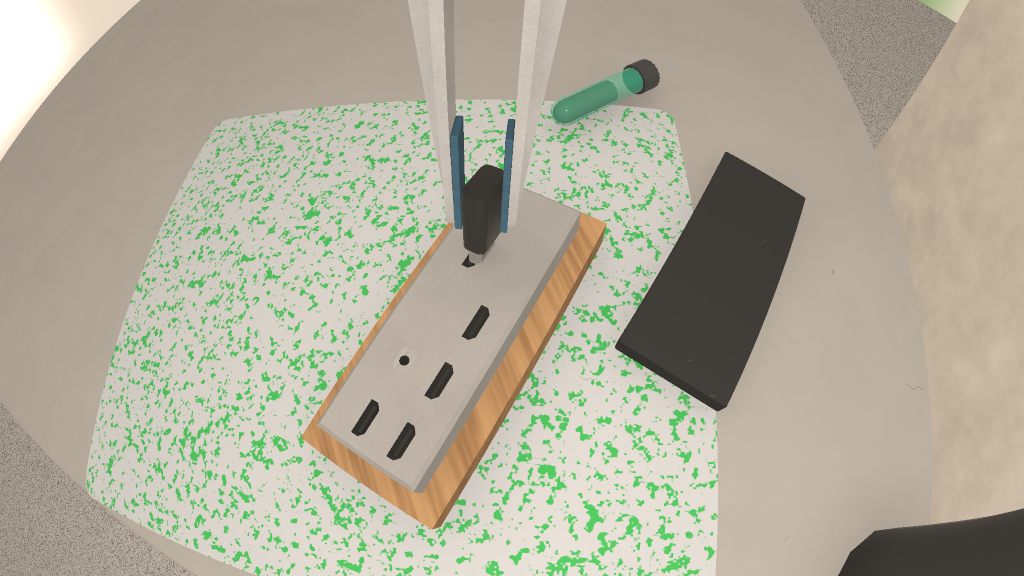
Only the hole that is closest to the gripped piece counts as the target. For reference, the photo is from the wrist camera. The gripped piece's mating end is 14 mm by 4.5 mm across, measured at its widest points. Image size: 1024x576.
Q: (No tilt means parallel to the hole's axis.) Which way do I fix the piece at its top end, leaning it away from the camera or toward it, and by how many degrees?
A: Toward the camera, 5.5°
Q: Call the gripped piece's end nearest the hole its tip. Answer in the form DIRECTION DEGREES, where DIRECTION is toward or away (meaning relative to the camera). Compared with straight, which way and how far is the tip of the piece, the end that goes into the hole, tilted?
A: toward 5.5
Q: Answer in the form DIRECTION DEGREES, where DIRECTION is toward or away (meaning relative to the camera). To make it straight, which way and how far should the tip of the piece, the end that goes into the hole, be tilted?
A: away 5.5
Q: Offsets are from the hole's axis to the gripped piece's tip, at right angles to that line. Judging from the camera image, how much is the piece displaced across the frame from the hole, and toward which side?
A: 3 mm toward the right
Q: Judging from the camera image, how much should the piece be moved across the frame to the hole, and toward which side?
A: 3 mm toward the left
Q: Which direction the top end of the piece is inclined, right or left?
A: It is inclined to the right.
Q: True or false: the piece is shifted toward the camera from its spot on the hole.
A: True
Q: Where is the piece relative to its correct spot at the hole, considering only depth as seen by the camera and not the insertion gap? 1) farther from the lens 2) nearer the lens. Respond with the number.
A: 2
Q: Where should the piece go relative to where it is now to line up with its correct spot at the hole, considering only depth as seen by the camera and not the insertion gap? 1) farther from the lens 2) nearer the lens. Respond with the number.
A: 1
